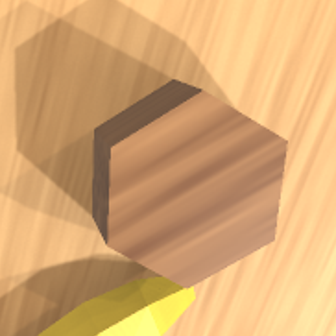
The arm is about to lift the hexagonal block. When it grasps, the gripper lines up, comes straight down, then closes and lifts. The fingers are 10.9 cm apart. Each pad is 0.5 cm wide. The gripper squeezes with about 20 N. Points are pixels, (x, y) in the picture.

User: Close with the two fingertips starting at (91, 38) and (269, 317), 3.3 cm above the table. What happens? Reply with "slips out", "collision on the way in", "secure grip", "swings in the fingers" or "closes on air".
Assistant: secure grip
